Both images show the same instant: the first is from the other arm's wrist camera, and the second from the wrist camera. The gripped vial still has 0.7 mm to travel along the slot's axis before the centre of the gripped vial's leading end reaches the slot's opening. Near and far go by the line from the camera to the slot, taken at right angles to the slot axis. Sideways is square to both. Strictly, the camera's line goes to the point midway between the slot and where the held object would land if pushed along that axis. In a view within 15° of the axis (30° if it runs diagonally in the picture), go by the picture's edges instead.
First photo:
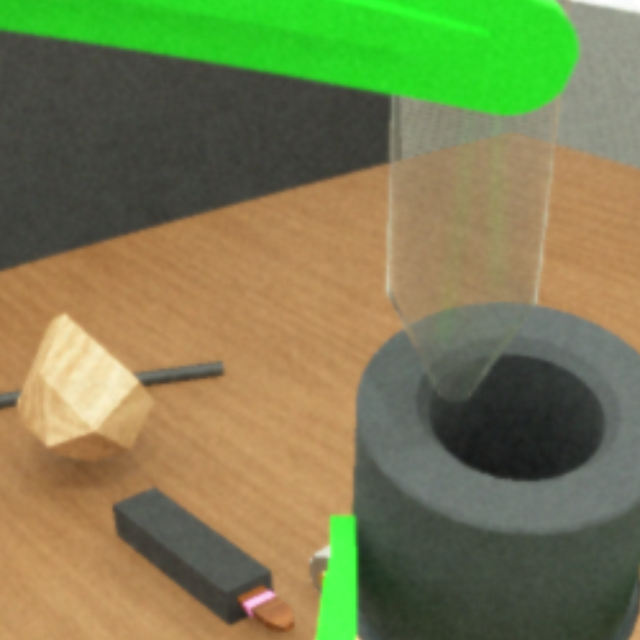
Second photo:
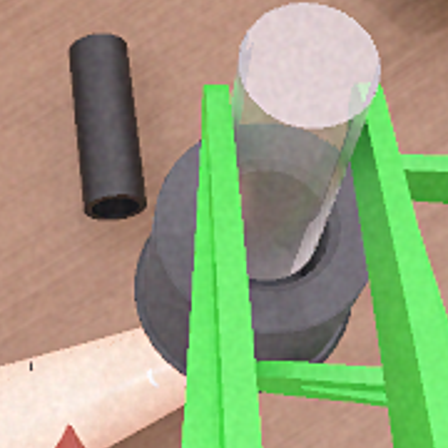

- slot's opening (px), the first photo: (519, 405)
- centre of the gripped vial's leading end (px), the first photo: (454, 389)
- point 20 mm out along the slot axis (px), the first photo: (541, 253)
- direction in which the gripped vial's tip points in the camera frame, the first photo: [0.02, 0.76, 0.65]
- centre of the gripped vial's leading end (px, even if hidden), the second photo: (255, 262)
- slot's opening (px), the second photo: (269, 223)
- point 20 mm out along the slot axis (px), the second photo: (290, 166)
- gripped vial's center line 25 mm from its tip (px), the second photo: (274, 194)
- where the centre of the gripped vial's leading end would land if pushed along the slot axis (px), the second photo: (254, 264)
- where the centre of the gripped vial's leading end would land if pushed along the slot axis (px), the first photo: (453, 394)
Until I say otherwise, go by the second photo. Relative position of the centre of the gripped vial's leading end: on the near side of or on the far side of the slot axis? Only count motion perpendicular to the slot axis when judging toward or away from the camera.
near side
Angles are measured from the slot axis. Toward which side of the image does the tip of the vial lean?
Right
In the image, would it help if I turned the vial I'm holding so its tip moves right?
No
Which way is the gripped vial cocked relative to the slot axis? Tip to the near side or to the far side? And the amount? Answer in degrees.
1° to the far side
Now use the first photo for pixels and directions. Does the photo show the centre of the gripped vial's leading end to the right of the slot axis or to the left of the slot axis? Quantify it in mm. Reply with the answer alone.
7 mm left
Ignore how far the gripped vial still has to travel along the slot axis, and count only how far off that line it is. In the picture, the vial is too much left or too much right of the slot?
Too much left
